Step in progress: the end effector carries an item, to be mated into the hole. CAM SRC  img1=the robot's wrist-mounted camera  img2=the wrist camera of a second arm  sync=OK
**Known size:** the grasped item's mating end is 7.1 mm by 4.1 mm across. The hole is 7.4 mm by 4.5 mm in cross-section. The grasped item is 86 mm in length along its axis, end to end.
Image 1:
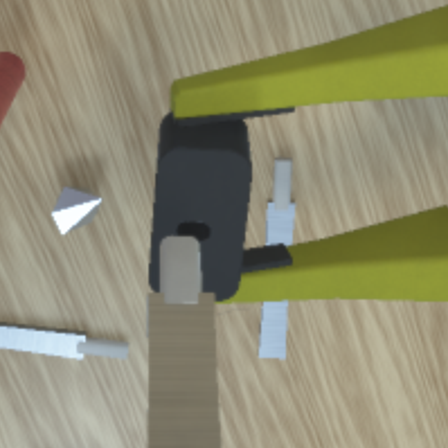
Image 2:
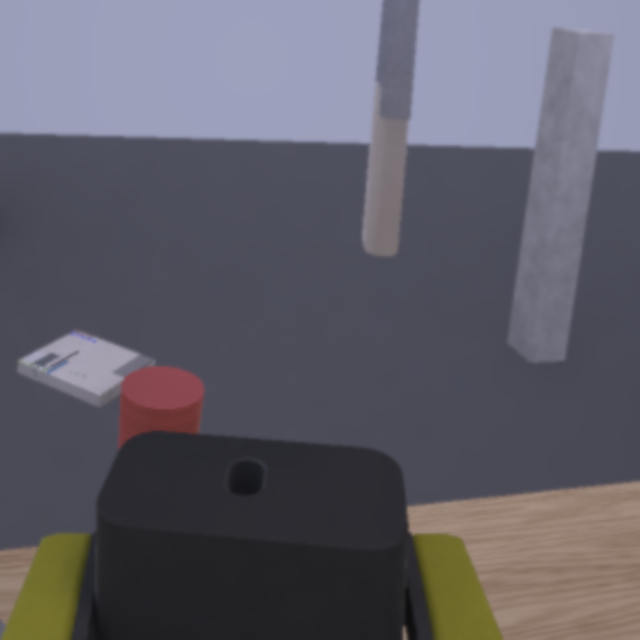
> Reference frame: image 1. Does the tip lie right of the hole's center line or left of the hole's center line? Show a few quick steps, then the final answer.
Tip at (179, 245), hole at (193, 232)
Gap along the axis ≈ 29.7 mm
Pushed straight in, it lands at (181, 165)
Its miss has a component of 12.6 px left
Scale that way ≈ 4.75 px/mm
Offset = 12.6 / 4.75 = 2.7 mm
=> Left
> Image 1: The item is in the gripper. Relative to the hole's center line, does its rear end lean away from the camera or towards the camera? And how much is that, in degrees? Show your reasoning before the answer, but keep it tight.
Tip at (179, 245)
30 mm back along its center line: (182, 349)
If it were straight, that would be at (177, 355)
The difference has a component of 5.9 px towards the camera
At about 5.46 px/mm, that's 5.9 / 5.46 = 1.1 mm
Its rear end leans asin(1.1 / 30) = 2° that way, so its tip points away from the camera
=> Towards, 2°
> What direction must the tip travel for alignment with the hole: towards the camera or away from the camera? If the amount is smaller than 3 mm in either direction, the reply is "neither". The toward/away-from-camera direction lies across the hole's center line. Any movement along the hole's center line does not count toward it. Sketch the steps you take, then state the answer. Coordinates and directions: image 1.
Image 1: tip at (179, 245), hole at (193, 232)
Image 2: tip at (379, 246), hole at (246, 475)
Let g be the gap along the axis, d the offset away from image 1's camera, and s the offset to the right in image 1
s ≈ -2.6 mm
In image 1 it looks 2.3 mm out along the axis: 0.53 g + 0.85 d + 0.01 s = 2.3
In image 2 it looks 26.2 mm out along the axis: 0.84 g + 0.01 d - 0.54 s = 26.2
Solving: g = 29.7 mm, d = -15.8 mm
=> Away
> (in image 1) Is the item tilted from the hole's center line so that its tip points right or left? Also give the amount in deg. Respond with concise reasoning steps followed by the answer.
Tip at (179, 245)
30 mm back along its center line: (182, 349)
If it were straight, that would be at (177, 355)
The difference has a component of 4.5 px right
At about 6.62 px/mm, that's 4.5 / 6.62 = 0.7 mm
Its rear end leans asin(0.7 / 30) = 1° that way, so its tip points left
=> Left, 1°
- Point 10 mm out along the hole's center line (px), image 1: (193, 258)
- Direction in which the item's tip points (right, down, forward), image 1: [-0.04, -0.31, 0.95]
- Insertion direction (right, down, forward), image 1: [-0.02, -0.34, 0.94]
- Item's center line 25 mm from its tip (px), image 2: (396, 48)
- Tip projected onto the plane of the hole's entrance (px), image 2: (369, 468)
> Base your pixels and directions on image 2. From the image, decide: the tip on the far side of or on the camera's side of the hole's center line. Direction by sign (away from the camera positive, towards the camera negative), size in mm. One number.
3.5
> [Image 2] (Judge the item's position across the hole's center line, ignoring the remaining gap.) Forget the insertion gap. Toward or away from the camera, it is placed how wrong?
Too far away from the camera
